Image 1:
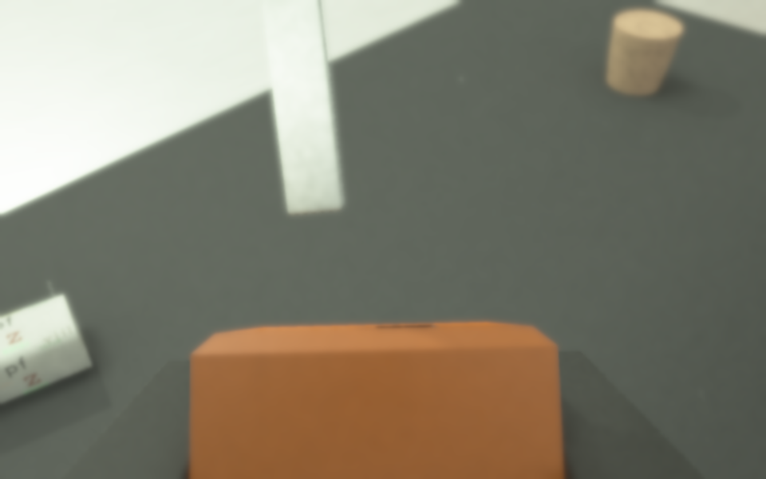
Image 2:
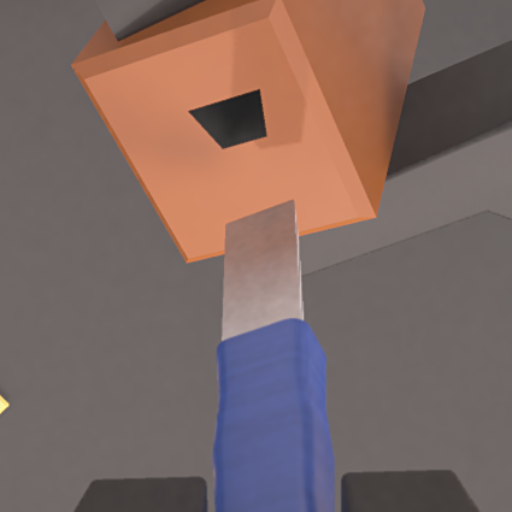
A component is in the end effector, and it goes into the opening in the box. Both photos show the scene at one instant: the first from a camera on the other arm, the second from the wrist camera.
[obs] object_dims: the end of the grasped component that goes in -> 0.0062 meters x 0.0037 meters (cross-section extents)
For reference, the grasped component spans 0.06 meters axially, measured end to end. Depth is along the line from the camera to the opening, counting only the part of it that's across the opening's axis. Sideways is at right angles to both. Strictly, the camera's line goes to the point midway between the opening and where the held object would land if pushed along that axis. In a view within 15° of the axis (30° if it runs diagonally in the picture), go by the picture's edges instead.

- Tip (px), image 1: (317, 210)
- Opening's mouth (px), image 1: (405, 326)
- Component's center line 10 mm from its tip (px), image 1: (300, 68)
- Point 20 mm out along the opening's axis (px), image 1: (399, 65)
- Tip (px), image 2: (268, 227)
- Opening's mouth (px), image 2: (234, 121)
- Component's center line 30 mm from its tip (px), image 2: (274, 510)
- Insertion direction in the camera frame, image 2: [0.18, -0.66, 0.73]
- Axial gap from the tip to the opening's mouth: 8.5 mm
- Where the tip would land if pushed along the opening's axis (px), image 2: (288, 172)
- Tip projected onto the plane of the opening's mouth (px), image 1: (319, 329)
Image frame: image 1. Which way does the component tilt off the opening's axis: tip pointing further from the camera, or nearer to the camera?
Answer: Further
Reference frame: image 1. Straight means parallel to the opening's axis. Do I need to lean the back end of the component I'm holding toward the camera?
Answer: No.
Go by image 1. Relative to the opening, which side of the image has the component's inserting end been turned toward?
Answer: Right
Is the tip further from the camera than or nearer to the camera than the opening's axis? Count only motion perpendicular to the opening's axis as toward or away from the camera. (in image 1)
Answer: Nearer
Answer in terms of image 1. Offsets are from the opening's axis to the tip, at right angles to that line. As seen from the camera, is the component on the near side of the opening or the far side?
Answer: near
